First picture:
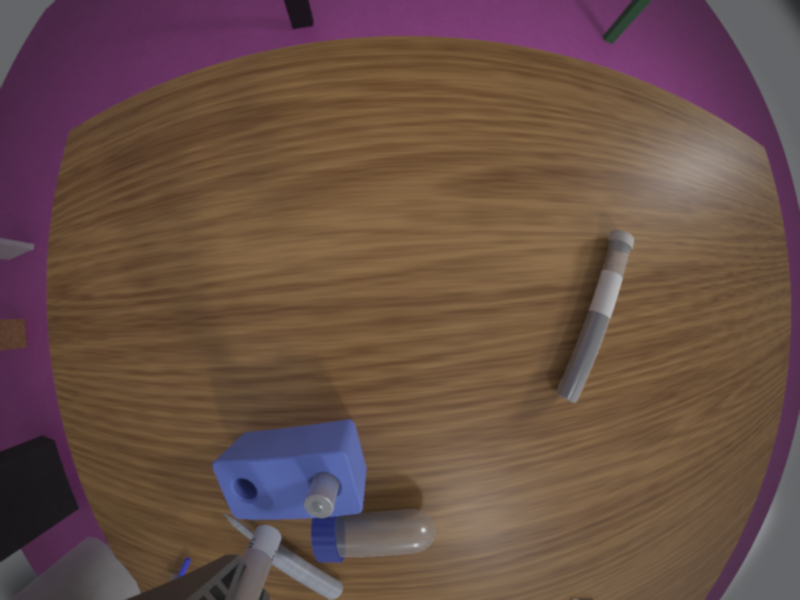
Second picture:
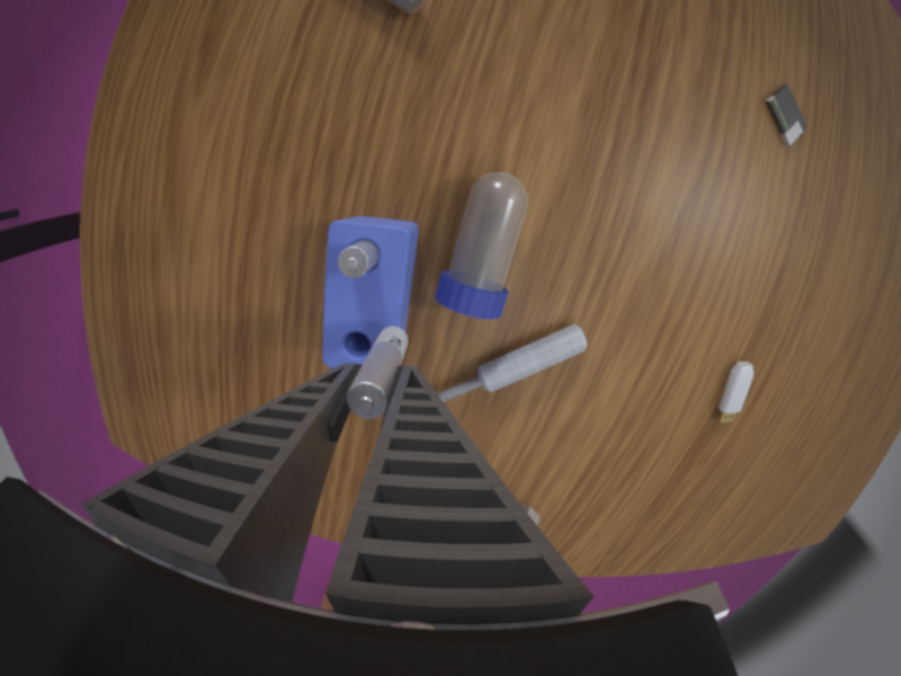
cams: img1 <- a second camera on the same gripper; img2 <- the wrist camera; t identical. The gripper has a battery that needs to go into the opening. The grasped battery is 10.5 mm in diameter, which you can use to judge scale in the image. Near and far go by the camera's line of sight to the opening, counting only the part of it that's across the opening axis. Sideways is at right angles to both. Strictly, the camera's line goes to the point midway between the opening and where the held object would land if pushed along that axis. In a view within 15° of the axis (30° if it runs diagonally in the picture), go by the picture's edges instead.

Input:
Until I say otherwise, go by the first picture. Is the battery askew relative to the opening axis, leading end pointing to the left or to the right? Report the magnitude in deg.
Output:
Left, 1°
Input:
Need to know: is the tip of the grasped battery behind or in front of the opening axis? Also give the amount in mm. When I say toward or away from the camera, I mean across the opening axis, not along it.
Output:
Behind, 5 mm
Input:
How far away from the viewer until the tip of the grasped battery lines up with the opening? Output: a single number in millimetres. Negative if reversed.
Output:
-5
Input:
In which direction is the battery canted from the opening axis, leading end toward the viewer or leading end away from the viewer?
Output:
Away
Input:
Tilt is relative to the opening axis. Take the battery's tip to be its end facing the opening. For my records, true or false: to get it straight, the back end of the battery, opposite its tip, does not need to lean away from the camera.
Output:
False
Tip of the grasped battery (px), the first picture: [268, 533]
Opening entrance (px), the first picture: [244, 490]
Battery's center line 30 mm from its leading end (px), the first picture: [246, 584]
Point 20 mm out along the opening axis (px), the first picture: [224, 516]
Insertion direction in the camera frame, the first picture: [-0.03, 0.01, 1.00]
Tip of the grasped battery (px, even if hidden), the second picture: [393, 339]
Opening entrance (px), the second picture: [356, 346]
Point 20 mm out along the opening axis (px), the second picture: [342, 368]
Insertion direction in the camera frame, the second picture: [0.03, -0.37, 0.93]
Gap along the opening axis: 10 mm
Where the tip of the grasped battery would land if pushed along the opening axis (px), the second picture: [397, 329]
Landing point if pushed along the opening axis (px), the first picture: [275, 519]
